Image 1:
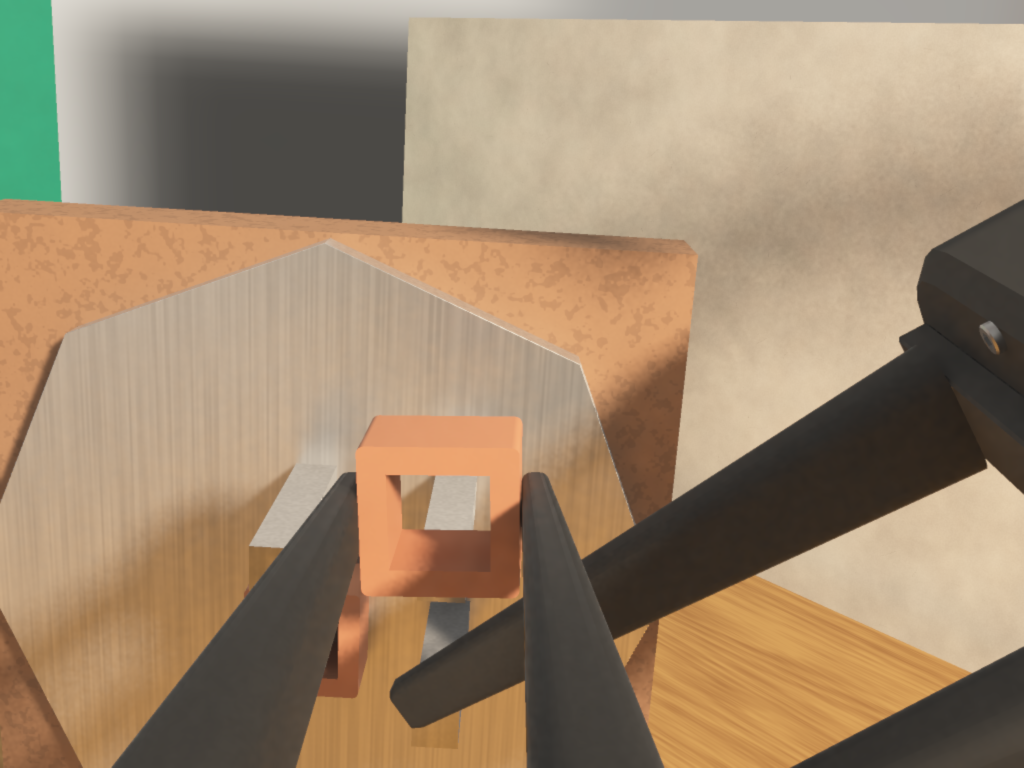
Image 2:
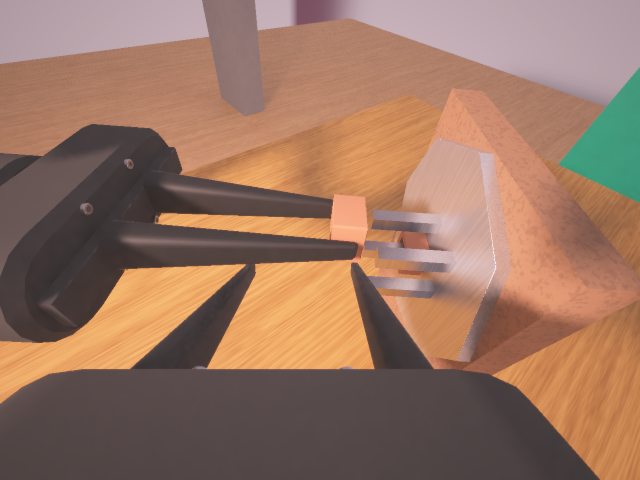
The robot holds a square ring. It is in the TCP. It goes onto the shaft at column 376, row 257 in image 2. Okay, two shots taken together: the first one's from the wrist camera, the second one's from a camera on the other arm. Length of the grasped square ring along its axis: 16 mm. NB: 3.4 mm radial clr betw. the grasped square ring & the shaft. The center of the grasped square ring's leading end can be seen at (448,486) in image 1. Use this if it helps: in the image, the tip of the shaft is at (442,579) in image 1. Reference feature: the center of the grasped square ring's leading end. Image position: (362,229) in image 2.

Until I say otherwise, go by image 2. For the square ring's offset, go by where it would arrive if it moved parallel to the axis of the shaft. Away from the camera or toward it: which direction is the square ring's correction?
Away from the camera.
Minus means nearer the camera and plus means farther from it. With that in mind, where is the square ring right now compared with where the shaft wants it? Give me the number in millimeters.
-18.0 mm
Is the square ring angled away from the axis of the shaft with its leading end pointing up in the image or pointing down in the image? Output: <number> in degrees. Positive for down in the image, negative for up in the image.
1
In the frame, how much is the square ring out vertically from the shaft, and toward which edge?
14.1 mm, toward the top edge
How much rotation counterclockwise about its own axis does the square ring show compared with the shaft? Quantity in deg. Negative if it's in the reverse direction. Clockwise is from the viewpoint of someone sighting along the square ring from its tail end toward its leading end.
3
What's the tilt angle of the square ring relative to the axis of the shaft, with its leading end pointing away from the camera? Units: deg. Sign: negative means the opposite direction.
-1
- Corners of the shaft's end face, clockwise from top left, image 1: (418,555), (467,558), (465,603), (416,600)
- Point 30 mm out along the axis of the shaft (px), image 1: (428,666)
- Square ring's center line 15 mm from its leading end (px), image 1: (439,522)
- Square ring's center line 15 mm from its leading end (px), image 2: (332,227)
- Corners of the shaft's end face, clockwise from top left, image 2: (377,246), (378,258), (375,268), (373,255)
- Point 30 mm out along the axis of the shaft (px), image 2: (323,253)
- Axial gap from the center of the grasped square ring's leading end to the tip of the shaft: 12.2 mm
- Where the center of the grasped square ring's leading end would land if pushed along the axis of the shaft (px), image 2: (386,231)
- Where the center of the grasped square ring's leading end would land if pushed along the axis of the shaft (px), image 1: (452,460)
